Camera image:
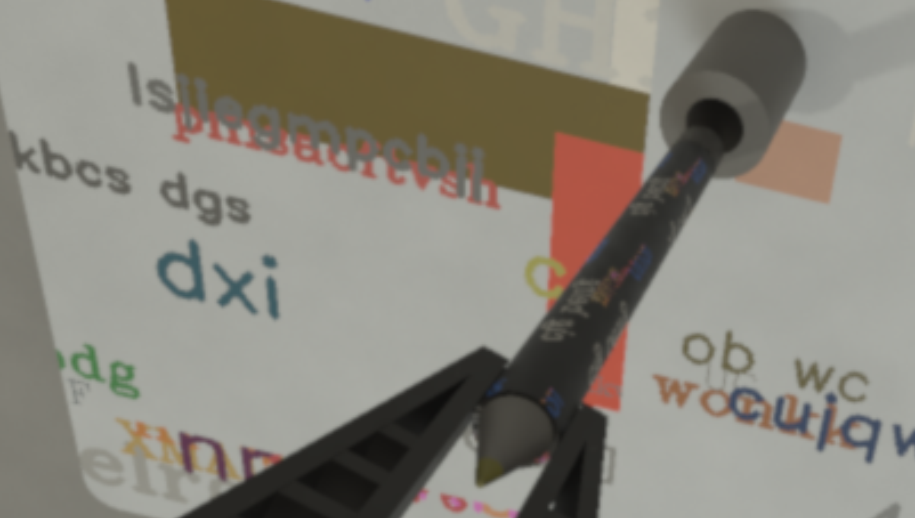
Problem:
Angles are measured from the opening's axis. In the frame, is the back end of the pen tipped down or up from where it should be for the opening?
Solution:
up
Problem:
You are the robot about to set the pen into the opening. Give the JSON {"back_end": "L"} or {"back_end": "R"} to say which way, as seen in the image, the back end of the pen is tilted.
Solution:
{"back_end": "R"}
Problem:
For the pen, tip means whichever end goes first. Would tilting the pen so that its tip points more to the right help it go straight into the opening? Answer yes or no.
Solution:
yes
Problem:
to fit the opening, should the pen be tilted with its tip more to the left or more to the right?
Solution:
right
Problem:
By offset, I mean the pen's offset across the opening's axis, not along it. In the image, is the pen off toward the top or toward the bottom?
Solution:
Bottom
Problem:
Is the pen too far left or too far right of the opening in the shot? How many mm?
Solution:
Left, 2 mm
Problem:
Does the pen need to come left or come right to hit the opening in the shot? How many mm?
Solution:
Right, 2 mm
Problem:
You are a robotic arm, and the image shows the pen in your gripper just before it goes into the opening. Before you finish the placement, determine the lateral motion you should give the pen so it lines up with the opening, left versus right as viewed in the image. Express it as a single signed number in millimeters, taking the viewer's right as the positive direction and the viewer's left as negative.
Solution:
+2 mm
